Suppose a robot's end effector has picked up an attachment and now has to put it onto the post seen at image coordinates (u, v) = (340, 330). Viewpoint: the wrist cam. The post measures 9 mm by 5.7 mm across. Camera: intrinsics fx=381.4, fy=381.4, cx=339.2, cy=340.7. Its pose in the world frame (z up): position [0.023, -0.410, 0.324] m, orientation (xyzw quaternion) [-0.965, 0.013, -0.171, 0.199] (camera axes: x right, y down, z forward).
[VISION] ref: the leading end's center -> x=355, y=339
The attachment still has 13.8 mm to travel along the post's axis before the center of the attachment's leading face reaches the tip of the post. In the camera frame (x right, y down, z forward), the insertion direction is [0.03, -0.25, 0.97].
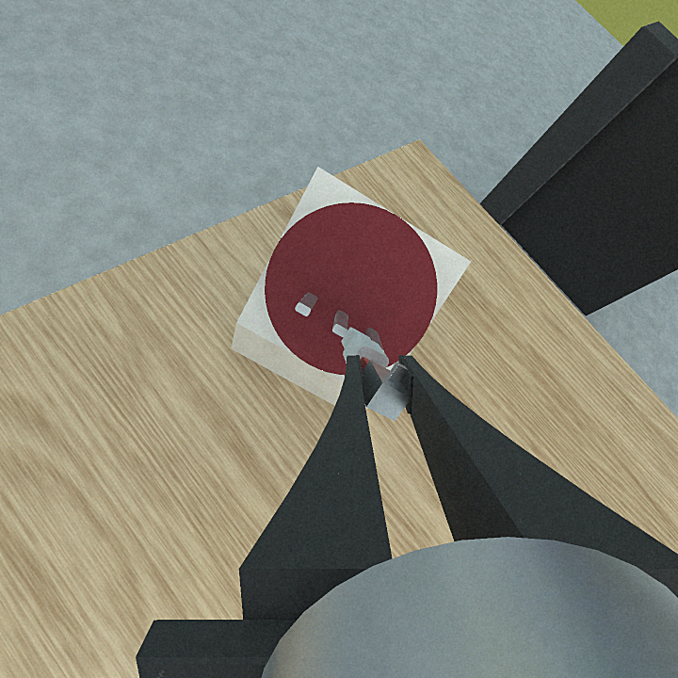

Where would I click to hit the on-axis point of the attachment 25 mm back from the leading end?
x=364, y=355
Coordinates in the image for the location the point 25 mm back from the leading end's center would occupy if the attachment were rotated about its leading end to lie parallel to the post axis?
x=356, y=351
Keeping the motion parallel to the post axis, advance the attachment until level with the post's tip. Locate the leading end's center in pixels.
x=355, y=334
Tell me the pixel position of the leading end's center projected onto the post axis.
x=339, y=336
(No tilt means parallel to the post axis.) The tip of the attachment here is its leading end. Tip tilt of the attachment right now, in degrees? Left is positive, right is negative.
+9°
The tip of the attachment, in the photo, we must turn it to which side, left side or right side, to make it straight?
right
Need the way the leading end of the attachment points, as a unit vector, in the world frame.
[0.17, 0.67, -0.72]
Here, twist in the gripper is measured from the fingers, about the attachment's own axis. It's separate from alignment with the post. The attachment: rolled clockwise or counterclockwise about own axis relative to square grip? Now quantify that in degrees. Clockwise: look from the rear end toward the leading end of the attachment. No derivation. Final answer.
32 degrees clockwise
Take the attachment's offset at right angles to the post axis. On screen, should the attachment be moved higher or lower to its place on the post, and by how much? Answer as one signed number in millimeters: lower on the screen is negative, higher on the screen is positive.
+2.0 mm
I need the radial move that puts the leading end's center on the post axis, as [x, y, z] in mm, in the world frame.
[-8.8, 2.6, -2.0]
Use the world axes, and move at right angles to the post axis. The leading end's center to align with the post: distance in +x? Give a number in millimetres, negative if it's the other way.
-8.8
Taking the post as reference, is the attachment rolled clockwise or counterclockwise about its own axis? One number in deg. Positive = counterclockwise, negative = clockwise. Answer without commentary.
-1
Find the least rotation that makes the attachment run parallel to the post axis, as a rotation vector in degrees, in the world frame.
[-4, -7, -7]
